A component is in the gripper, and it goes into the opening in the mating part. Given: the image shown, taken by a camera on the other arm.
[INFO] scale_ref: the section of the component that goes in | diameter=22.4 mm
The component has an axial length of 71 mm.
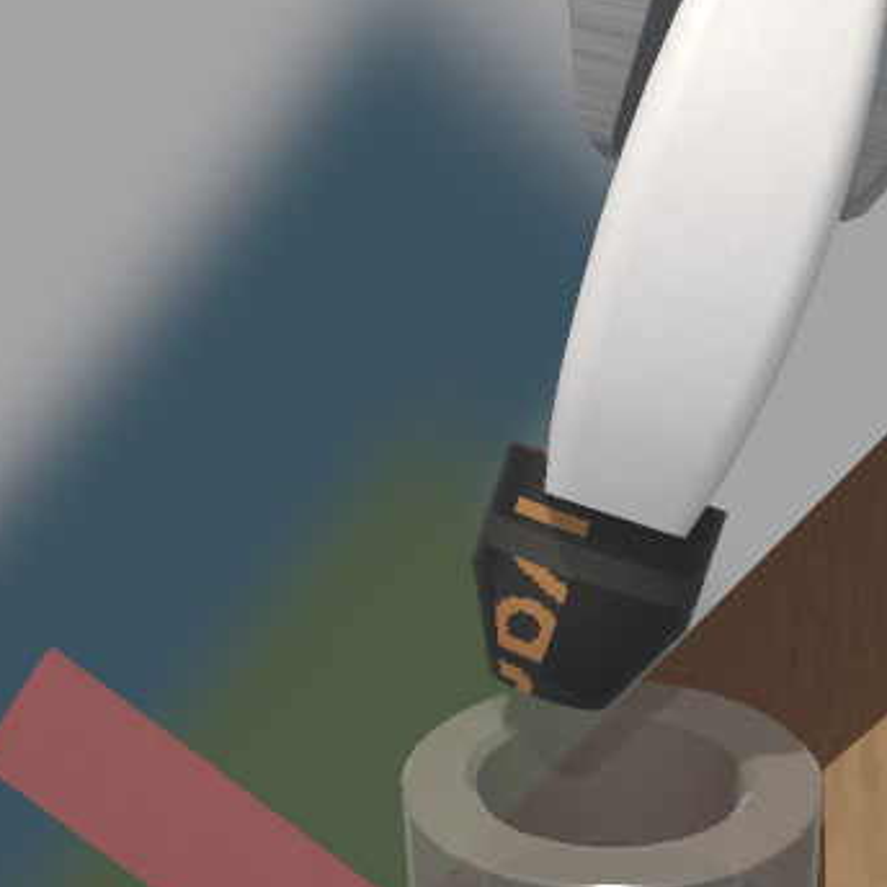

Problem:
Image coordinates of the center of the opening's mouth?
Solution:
(609, 767)
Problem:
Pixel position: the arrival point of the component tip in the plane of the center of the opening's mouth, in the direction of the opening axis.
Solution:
(548, 727)
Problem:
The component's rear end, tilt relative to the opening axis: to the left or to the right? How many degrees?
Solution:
19.3° right
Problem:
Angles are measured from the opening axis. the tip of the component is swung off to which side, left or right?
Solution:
left
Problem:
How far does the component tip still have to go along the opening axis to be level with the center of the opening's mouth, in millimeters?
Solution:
4 mm
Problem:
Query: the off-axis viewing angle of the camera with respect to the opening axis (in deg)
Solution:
60.8
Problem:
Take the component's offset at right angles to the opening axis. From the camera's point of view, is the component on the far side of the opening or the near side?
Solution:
The far side
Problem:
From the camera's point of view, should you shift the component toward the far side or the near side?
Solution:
The near side
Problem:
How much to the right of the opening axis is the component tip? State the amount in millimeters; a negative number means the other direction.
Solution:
-6
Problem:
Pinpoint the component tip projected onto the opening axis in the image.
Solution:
(609, 726)
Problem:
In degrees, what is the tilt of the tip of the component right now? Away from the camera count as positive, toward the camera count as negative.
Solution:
-14.6°
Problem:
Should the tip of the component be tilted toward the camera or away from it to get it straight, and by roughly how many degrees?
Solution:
Away from the camera, 14.6°
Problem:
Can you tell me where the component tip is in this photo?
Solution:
(547, 687)
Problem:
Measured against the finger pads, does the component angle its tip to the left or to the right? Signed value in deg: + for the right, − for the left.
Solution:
0.0
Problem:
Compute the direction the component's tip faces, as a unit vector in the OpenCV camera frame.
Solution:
[-0.31, 0.94, 0.14]
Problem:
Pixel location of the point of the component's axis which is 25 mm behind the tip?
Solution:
(627, 447)
